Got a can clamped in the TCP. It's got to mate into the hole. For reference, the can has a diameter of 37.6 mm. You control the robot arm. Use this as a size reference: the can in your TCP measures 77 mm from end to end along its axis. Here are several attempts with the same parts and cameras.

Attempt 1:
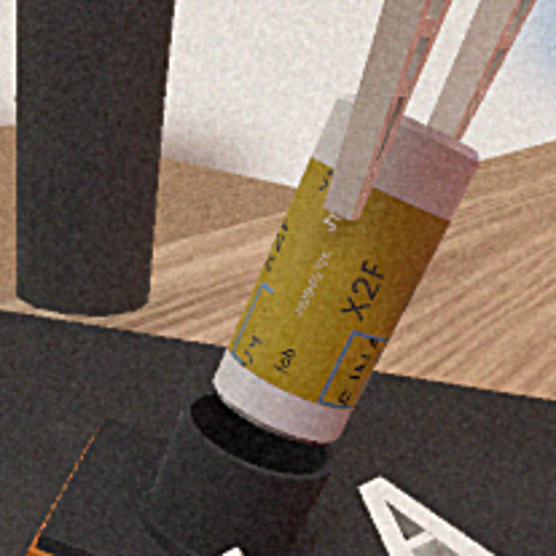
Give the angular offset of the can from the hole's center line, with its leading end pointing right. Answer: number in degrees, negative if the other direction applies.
-2

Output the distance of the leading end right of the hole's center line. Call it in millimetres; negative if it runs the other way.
1

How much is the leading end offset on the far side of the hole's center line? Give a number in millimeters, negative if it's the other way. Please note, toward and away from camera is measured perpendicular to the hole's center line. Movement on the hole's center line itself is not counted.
3

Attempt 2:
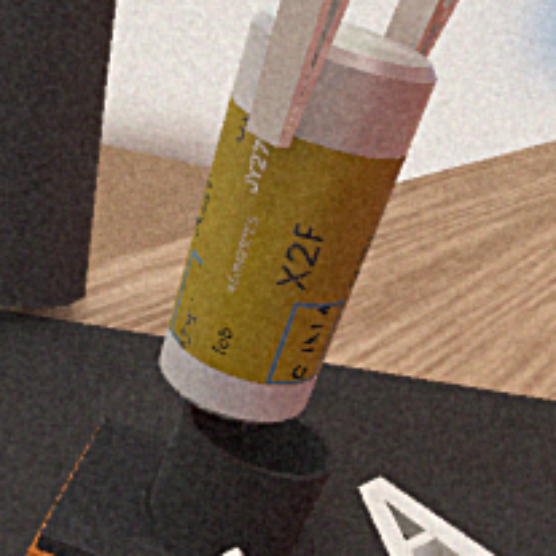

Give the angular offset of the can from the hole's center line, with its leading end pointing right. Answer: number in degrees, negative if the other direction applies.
3

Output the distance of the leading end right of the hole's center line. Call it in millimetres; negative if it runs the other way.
-12

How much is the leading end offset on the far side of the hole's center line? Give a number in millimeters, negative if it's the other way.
-19

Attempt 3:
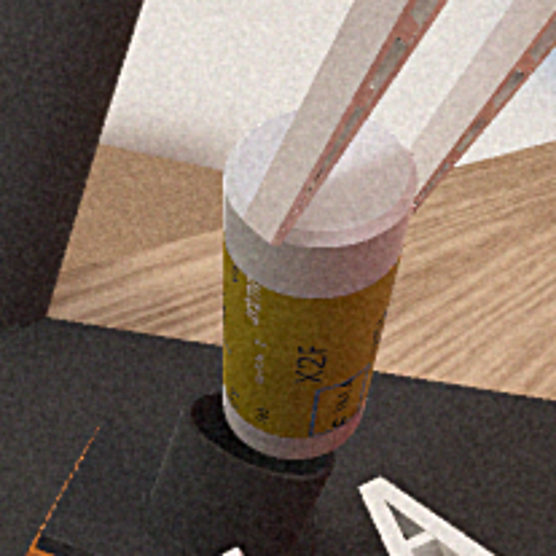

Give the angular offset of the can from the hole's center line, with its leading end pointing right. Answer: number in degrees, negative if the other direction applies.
11

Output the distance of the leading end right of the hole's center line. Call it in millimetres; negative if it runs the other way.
5

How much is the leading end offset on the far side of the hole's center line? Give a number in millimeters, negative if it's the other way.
3

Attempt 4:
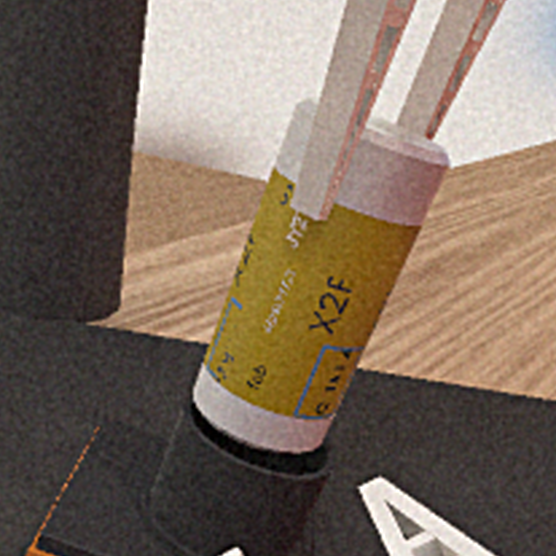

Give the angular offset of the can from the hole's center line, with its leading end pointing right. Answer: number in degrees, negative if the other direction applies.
1

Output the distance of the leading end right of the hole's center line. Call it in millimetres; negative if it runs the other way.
-2
